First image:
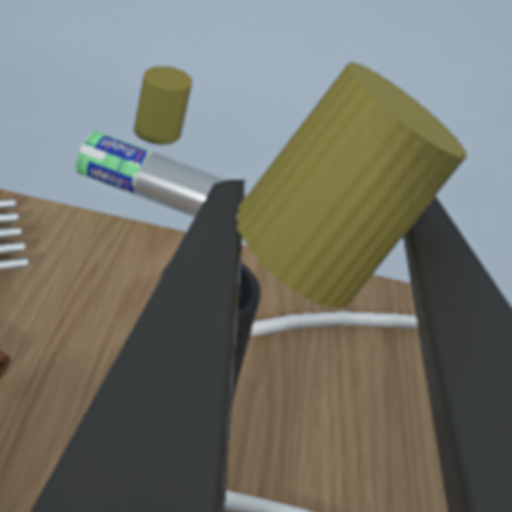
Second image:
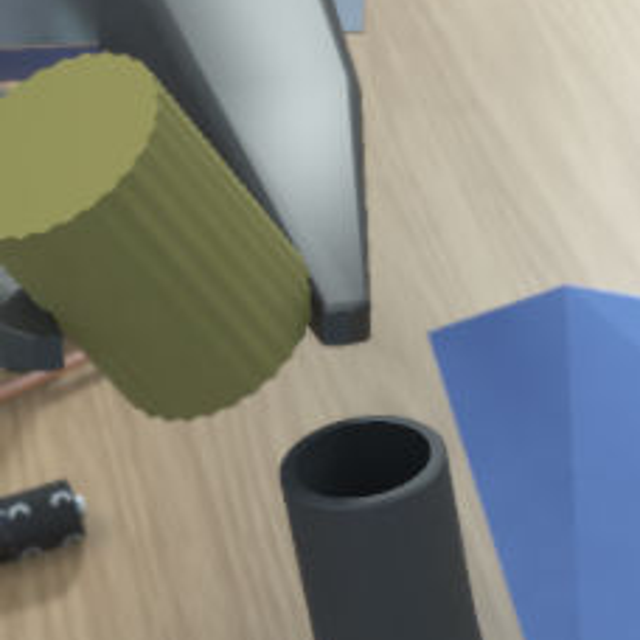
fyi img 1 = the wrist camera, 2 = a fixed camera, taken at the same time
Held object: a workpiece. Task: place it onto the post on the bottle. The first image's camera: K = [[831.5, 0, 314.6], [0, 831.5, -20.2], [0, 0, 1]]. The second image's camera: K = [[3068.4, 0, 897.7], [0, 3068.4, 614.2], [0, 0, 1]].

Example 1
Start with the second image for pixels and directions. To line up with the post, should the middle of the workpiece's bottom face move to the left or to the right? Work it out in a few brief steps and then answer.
Leading end at [216, 330], post at [362, 459]
Gap along the axis ≈ 14.7 mm
Pushed straight on, it lands at [243, 453]
Its miss has a component of 114.9 px to the left
Scale that way ≈ 9.96 px/mm
Offset = 114.9 / 9.96 = 11.5 mm
Answer: Right

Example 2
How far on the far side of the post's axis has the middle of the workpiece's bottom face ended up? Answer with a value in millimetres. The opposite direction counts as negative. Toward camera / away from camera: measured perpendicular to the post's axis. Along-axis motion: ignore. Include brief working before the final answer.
The second image: leading end at [216, 330], post at [362, 459]
The first image: leading end at [294, 252], post at [211, 284]
Let g be the gap along the axis, d the offset away from the second image's camera, and s the offset to the right in the second image
s ≈ -11.5 mm
In the second image it looks 15.2 mm out along the axis: 0.84 g + 0.54 d + 0.01 s = 15.2
In the first image it looks 7.1 mm out along the axis: 0.75 g - 0.66 d + 0.04 s = 7.1
Solving: g = 14.8 mm, d = 5.4 mm
Answer: 5.4

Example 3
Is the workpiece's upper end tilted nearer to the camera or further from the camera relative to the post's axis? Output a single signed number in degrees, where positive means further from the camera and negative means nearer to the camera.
-13

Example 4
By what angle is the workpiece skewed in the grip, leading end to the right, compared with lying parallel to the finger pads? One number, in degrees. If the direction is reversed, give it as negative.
35

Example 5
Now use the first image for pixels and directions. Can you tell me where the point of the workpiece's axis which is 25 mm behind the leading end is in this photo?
[392, 127]

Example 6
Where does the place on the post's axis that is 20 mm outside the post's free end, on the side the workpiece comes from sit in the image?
[235, 185]

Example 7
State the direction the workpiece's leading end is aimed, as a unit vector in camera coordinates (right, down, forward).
[-0.59, 0.80, 0.12]

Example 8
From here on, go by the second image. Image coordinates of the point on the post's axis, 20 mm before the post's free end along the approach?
[329, 289]

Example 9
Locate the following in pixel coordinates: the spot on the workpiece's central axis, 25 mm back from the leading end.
[75, 169]

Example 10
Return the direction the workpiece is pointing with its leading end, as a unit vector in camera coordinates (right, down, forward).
[0.35, 0.53, 0.77]

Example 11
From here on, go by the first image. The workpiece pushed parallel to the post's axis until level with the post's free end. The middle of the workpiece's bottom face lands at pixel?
[273, 326]
